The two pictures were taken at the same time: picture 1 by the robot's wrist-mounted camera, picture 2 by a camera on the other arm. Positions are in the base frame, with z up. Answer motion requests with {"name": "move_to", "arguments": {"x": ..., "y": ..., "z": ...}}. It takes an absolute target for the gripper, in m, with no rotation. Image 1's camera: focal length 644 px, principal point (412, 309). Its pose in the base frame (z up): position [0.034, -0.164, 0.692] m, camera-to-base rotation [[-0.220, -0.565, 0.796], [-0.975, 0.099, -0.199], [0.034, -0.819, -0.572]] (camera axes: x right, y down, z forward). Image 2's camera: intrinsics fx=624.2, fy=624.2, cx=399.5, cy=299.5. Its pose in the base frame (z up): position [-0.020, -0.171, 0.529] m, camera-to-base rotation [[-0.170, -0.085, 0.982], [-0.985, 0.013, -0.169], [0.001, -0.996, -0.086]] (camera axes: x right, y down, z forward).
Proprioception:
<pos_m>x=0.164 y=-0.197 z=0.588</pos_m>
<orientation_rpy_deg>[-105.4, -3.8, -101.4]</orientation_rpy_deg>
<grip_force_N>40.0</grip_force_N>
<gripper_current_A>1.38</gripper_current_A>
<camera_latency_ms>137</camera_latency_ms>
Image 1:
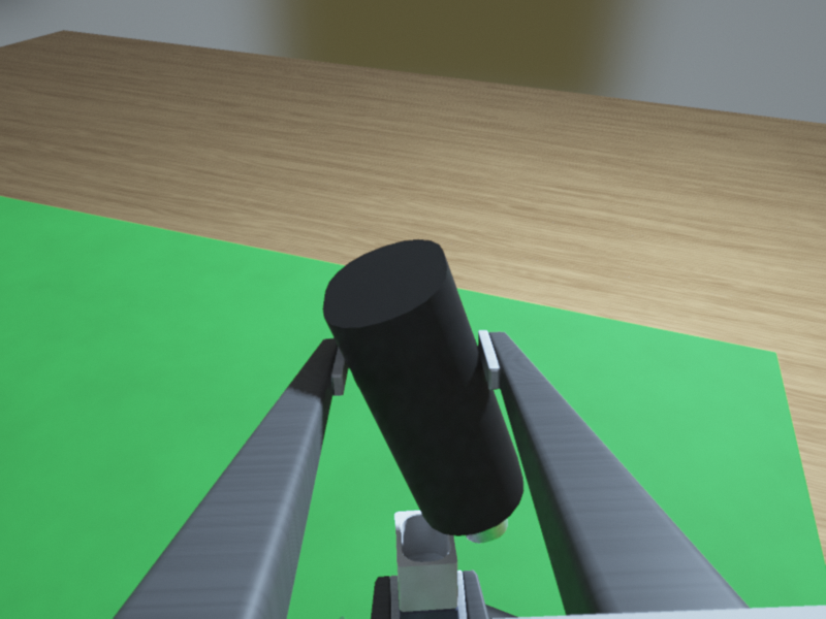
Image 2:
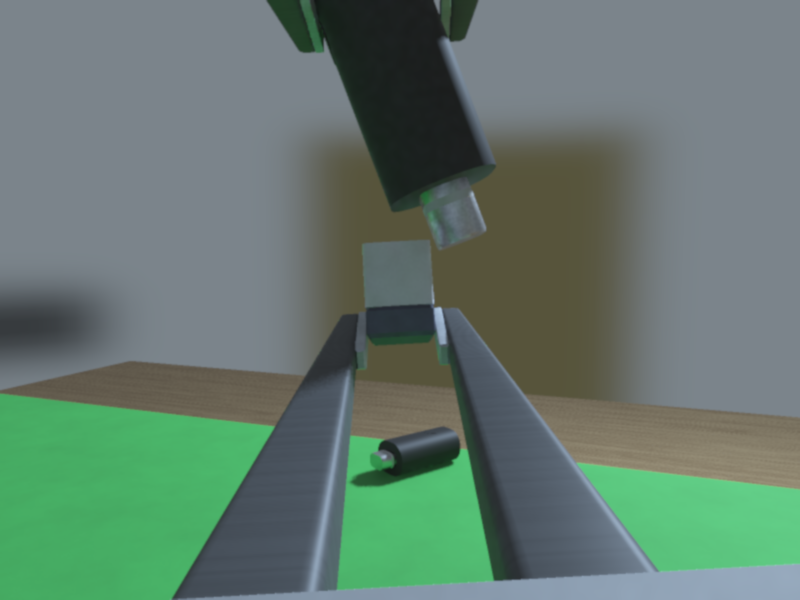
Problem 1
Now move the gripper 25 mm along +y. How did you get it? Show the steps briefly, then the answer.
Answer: Now at x=0.164 y=-0.197 z=0.588
Move by x=0.000 y=0.025 z=0.000
x: 0.164 + 0.000 = 0.164
y: -0.197 + 0.025 = -0.172
z: 0.588 + 0.000 = 0.588
Answer: {"name": "move_to", "arguments": {"x": 0.164, "y": -0.172, "z": 0.588}}
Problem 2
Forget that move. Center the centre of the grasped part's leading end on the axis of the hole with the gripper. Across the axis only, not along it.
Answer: {"name": "move_to", "arguments": {"x": 0.163, "y": -0.178, "z": 0.588}}
